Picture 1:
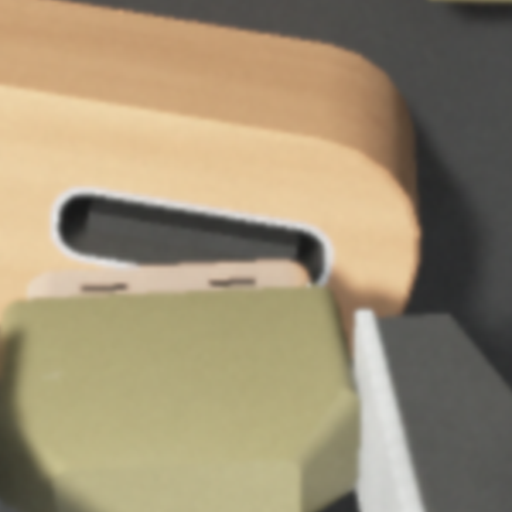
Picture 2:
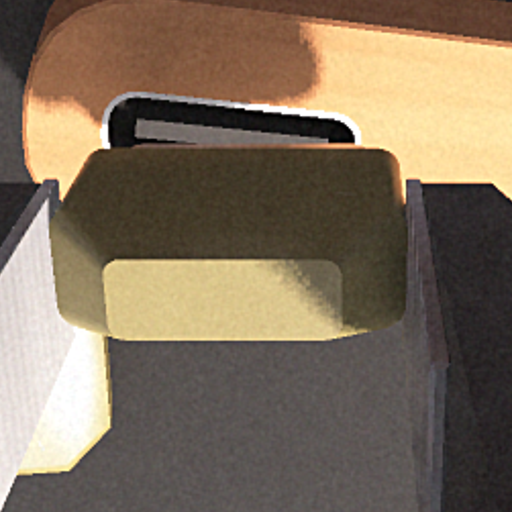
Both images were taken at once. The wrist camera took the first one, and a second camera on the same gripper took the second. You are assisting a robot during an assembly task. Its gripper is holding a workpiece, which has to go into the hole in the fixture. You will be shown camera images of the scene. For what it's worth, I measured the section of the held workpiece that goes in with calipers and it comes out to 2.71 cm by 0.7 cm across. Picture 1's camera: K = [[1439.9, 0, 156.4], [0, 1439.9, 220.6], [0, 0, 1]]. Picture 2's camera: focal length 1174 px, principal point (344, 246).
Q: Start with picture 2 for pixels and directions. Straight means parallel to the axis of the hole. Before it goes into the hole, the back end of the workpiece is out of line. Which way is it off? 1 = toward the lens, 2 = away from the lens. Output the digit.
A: 1
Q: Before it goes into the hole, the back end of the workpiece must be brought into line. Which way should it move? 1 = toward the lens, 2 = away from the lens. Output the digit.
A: 2
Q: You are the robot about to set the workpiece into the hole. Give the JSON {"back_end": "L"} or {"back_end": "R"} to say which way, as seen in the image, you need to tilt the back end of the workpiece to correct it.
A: {"back_end": "R"}
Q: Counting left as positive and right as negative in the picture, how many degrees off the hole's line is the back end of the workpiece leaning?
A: 8.1°
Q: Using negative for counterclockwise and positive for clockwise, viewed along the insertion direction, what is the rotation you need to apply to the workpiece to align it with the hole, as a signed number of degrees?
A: +9.2°
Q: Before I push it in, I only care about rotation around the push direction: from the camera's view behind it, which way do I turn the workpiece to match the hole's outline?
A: Clockwise
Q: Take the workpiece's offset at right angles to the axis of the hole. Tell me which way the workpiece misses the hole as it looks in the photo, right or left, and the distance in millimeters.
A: Right, 1 millimeter
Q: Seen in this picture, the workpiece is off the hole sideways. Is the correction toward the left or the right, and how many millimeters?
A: Toward the left, 1 mm
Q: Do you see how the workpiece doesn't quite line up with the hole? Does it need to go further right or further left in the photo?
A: It needs to go further left.
